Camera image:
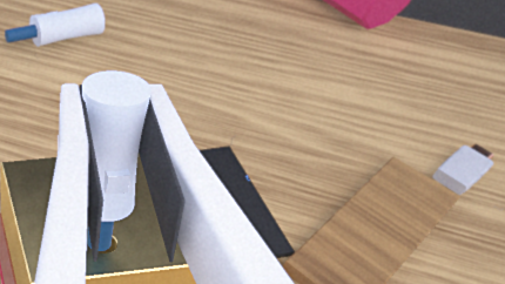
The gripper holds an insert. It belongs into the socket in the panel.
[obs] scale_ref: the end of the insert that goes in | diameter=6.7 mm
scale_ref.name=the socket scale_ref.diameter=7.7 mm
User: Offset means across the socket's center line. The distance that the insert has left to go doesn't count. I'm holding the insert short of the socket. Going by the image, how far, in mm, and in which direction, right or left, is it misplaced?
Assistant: 1.1 mm, left

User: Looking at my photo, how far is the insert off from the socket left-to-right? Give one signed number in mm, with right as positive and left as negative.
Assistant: -1.1 mm

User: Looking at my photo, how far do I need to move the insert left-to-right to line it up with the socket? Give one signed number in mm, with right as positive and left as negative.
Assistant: +1.1 mm

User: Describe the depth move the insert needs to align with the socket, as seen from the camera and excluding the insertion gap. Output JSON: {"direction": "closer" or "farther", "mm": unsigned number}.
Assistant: {"direction": "farther", "mm": 1.8}
